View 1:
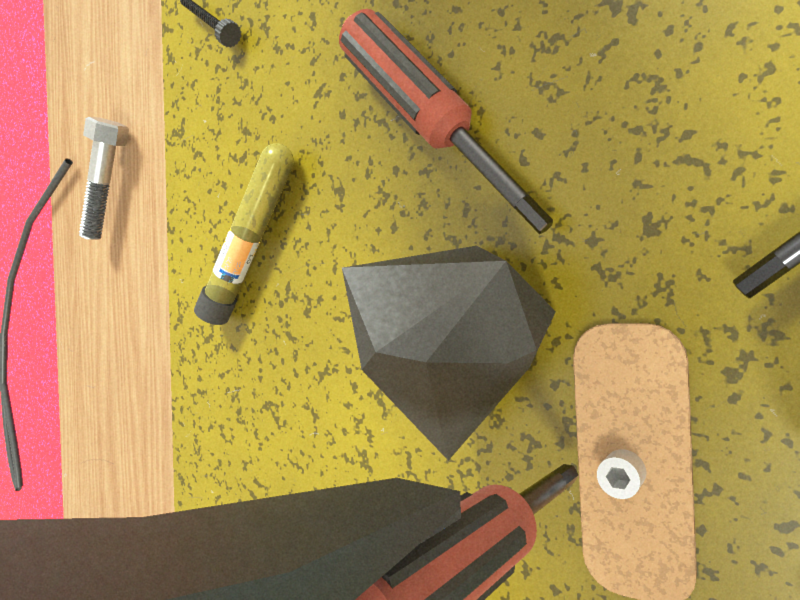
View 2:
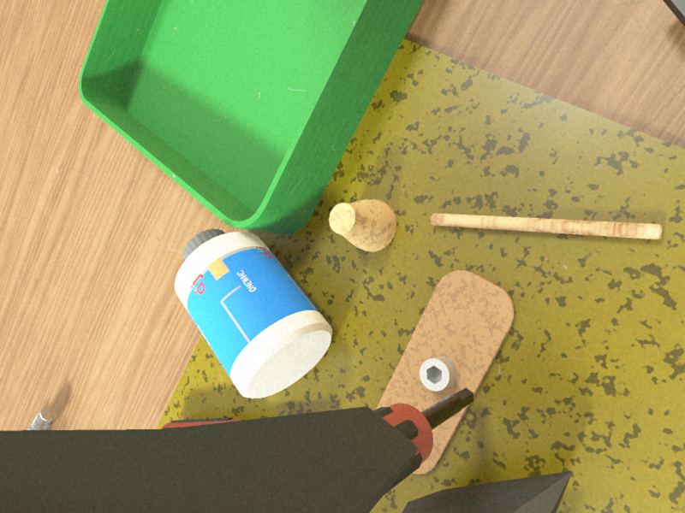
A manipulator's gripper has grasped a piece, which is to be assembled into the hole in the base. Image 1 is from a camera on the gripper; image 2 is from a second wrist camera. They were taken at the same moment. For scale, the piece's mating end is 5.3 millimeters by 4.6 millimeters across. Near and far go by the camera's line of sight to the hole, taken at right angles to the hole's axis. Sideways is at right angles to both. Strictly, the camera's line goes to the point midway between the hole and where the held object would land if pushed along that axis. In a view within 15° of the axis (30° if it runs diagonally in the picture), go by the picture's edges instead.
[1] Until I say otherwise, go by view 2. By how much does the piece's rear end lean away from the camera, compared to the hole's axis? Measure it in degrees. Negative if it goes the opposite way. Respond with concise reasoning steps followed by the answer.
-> Leading end at [466, 395]
30 mm back along its center line: [425, 421]
If it were straight, that would be at [427, 414]
The difference has a component of 5.3 px away from the camera
At about 3.36 px/mm, that's 5.3 / 3.36 = 1.6 mm
Its rear end leans asin(1.6 / 30) = 3° that way, so its leading end points towards the camera
Final answer: 3
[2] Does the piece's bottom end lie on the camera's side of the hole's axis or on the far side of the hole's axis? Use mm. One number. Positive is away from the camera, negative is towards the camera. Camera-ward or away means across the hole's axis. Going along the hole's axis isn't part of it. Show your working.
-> View 2: leading end at [466, 395], hole at [434, 374]
View 1: leading end at [569, 473], hole at [617, 478]
Let g be the gap along the axis, d the offset away from view 2's camera, and s the offset downward in view 2
s ≈ 9.7 mm
In view 2 it looks -7.4 mm out along the axis: 0.42 g + 0.91 d - 0.06 s = -7.4
In view 1 it looks 7.0 mm out along the axis: 0.41 g - 0.91 d - 0.01 s = 7.0
Solving: g = 0.3 mm, d = -7.6 mm
Final answer: -7.6
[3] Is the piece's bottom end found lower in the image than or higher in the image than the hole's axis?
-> Lower
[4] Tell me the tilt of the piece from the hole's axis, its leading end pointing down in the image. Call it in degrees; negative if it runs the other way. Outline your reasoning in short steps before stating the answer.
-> Leading end at [466, 395]
30 mm back along its center line: [425, 421]
If it were straight, that would be at [427, 414]
The difference has a component of 5.8 px down in the image
At about 4.0 px/mm, that's 5.8 / 4.0 = 1.4 mm
Its rear end leans asin(1.4 / 30) = 3° that way, so its leading end points up in the image
Final answer: -3
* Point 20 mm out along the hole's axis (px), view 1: [595, 507]
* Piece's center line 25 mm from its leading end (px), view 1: [532, 499]
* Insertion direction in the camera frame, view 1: [0.56, -0.07, 0.82]
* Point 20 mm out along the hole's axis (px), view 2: [407, 383]
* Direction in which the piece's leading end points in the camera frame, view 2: [0.57, 0.00, 0.82]
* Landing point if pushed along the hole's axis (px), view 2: [467, 395]
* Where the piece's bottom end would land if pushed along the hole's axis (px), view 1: [569, 472]
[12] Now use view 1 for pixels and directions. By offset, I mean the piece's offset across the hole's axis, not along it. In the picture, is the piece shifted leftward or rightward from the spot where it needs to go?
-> It's shifted leftward.
